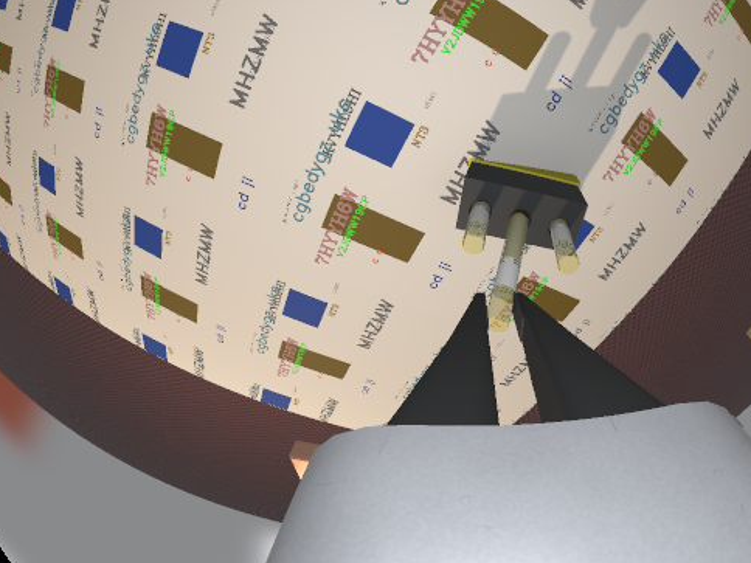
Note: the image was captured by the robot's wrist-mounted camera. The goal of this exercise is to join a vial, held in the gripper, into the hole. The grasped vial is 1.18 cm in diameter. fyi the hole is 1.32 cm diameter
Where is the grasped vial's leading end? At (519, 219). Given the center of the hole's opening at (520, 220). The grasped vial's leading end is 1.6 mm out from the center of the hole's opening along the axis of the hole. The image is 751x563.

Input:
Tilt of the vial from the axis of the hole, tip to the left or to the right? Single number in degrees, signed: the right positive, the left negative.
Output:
9

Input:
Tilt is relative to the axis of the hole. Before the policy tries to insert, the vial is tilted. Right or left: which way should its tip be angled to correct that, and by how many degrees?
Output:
Left, 9 degrees

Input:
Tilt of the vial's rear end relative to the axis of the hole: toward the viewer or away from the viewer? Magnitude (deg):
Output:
away, 13°

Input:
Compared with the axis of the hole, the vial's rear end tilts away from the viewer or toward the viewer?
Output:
away
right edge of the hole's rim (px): (530, 219)
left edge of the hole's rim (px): (510, 220)
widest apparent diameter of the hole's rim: 20 px
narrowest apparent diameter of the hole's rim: 19 px
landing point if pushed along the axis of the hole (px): (519, 218)
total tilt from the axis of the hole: 16°
